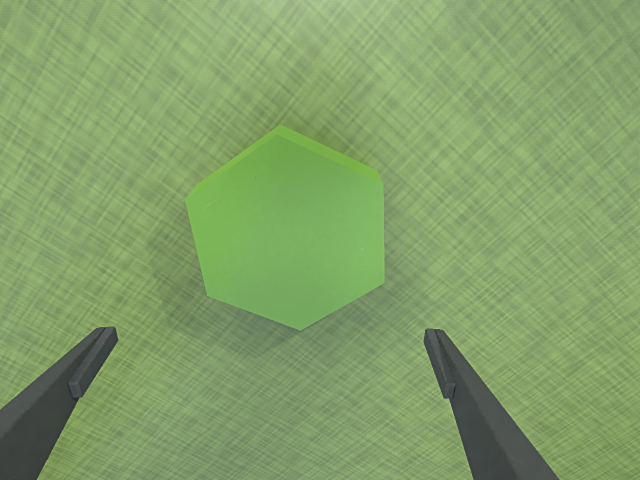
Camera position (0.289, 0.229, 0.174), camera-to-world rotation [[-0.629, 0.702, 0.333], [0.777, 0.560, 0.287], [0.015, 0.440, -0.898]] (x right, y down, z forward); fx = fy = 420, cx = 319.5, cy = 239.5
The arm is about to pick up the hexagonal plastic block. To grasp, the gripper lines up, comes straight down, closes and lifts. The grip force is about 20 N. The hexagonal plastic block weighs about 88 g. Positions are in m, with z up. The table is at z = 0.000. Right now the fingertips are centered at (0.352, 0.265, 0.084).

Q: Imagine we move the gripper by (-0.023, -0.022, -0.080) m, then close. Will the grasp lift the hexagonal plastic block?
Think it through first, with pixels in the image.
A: Open fingertips: (178, 142) and (380, 145)
Their height above the table: 0.005 m
Way in: clear.
The fingers overlap it by 0.014 m from their tips.
They meet a corner or a slope.
That's too steep for friction to hold.
Answer: No
